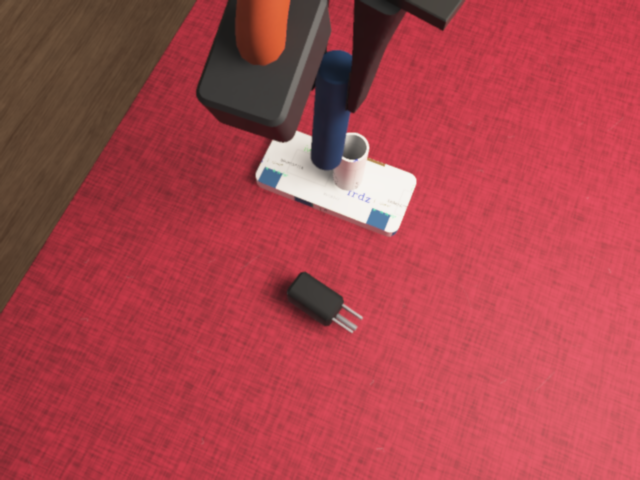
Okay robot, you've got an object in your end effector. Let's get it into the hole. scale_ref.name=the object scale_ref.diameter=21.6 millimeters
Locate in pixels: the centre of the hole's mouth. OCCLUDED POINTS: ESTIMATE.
(352,147)
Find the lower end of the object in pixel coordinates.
(326,156)
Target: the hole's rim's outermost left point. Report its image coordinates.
(337,145)
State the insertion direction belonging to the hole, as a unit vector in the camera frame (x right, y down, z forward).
[-0.02, 0.35, 0.94]
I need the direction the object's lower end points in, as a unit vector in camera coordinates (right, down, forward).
[-0.05, 0.34, 0.94]
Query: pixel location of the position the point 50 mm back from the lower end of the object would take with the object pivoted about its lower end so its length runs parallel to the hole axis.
(328,116)
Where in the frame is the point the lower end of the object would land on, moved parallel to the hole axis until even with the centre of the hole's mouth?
(324,178)
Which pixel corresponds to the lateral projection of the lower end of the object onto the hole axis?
(355,124)
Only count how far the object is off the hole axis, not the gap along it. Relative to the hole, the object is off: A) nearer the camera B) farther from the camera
A
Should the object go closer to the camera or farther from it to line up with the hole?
Farther
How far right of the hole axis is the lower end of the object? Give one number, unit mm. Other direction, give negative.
-18
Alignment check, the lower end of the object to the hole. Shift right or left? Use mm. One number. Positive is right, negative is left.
18
